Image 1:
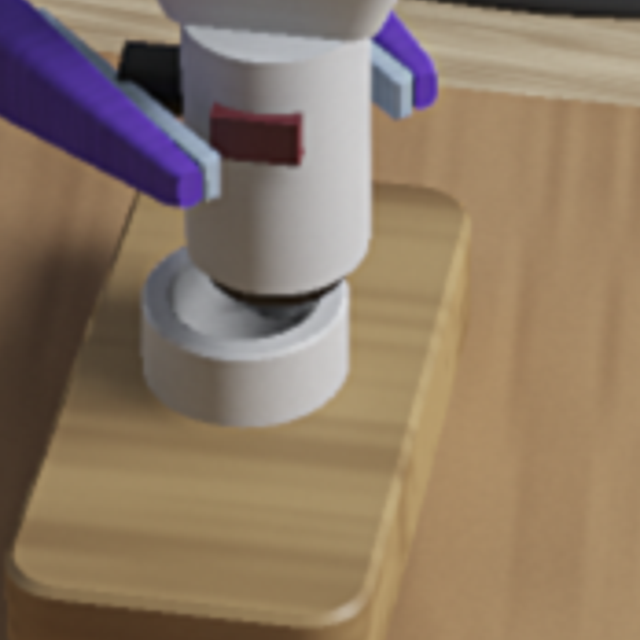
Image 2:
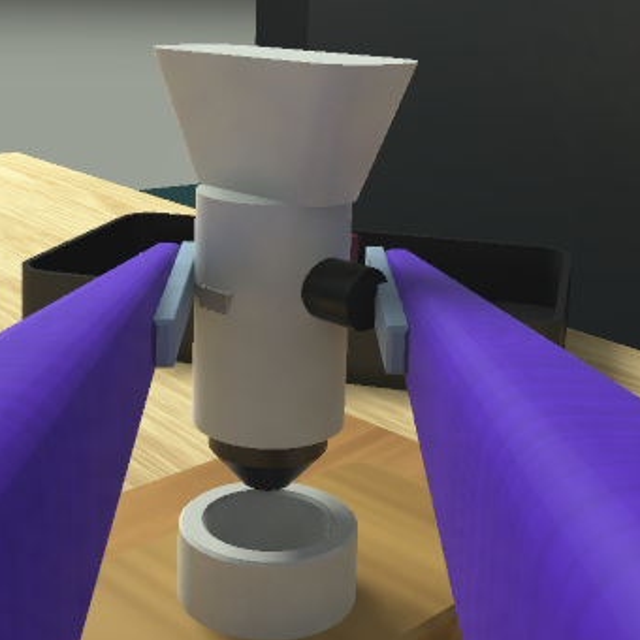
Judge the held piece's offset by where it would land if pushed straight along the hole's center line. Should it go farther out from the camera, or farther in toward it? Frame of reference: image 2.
Farther in toward the camera, 5 mm.
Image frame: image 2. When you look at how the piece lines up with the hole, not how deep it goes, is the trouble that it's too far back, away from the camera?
Yes
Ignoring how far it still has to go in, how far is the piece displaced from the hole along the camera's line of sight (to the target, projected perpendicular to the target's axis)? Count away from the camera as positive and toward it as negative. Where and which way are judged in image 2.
+5 mm
